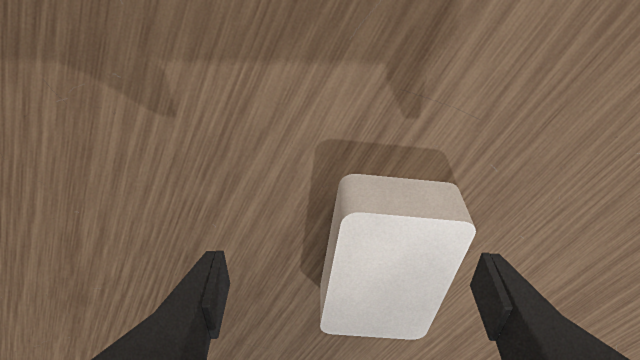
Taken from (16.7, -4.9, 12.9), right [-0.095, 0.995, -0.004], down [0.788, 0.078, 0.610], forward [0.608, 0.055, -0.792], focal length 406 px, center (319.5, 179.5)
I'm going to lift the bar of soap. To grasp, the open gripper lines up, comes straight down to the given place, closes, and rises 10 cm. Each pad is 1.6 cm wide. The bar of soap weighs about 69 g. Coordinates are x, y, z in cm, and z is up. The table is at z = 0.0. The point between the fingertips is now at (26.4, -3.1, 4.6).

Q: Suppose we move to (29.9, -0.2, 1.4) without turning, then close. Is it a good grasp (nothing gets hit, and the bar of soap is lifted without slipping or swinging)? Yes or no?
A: Yes

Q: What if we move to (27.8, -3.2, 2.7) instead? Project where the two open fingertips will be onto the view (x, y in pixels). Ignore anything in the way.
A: (235, 251) and (442, 252)

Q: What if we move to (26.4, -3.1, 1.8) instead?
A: (240, 205) and (450, 207)

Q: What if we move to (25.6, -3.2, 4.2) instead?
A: (225, 237) and (475, 239)

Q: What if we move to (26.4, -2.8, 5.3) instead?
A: (231, 285) and (489, 287)
